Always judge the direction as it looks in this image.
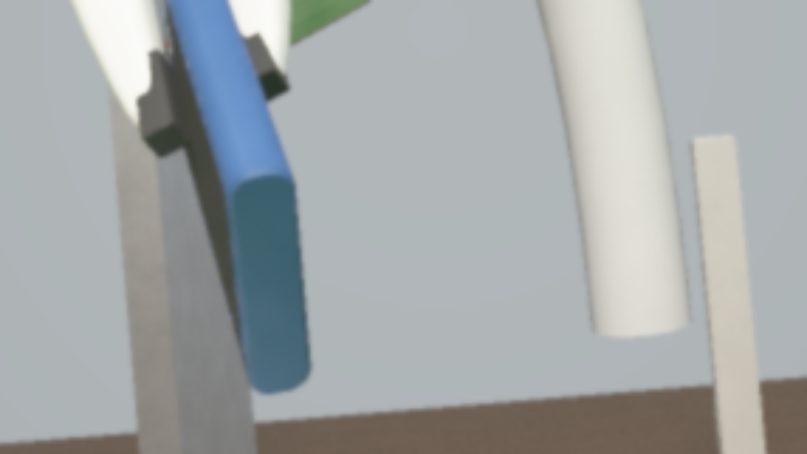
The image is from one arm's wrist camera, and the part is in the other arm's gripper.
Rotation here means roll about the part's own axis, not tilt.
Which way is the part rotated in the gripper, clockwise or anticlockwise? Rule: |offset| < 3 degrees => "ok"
Clockwise

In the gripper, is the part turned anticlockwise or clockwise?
Clockwise
